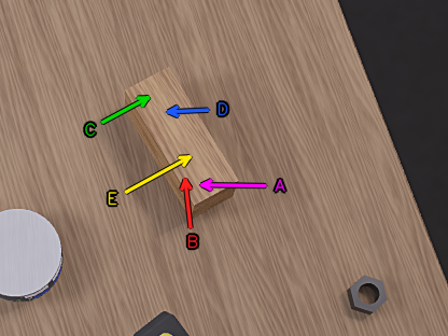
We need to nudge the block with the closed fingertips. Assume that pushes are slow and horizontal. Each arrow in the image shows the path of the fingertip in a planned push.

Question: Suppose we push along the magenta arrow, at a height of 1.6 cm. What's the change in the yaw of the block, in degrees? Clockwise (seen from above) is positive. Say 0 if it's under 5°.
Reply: 20
